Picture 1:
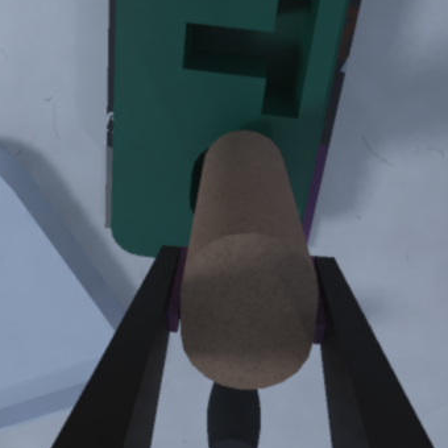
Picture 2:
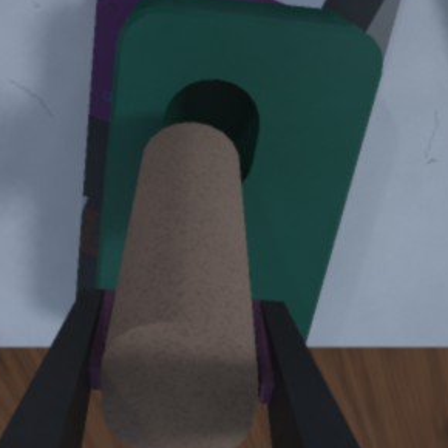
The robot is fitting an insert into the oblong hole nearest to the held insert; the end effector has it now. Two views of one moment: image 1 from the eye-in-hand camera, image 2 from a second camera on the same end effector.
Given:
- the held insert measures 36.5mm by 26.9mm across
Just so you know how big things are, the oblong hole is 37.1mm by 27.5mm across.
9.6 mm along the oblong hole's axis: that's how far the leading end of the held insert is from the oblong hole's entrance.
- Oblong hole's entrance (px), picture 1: (227, 189)
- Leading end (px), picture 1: (242, 182)
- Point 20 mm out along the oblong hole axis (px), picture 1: (225, 219)
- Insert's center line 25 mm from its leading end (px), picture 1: (243, 214)
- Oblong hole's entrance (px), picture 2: (208, 141)
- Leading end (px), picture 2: (188, 181)
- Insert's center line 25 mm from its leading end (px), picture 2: (185, 234)
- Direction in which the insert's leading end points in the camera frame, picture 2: [0.12, -0.51, 0.85]
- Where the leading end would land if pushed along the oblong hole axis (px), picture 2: (188, 167)
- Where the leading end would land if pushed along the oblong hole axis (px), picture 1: (243, 169)
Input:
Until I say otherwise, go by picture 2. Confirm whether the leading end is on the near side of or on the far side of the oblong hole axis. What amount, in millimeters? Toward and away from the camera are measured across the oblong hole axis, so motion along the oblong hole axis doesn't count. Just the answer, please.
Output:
Far side, 7.9 mm
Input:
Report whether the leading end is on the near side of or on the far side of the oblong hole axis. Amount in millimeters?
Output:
Far side, 7.9 mm
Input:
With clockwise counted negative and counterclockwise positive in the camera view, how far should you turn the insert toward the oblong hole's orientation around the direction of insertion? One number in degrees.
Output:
-5°
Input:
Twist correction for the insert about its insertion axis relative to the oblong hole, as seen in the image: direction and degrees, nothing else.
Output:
clockwise 5°
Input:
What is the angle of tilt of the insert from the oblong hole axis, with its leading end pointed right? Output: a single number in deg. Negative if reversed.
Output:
2
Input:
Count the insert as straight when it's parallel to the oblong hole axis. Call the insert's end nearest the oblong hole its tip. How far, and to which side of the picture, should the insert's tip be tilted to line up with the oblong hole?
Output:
2° to the left
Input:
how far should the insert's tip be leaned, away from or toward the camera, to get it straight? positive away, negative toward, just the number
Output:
+7°
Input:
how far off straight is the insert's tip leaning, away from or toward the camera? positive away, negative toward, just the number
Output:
-7°
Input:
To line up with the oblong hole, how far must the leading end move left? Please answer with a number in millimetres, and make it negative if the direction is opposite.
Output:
-6.0
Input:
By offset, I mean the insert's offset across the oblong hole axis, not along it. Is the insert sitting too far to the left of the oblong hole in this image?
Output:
Yes
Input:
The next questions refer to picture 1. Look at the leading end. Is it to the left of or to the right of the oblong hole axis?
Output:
Right
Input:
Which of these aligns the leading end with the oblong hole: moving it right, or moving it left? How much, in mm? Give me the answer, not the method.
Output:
Left, 5.0 mm
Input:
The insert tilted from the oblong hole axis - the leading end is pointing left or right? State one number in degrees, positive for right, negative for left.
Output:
-1
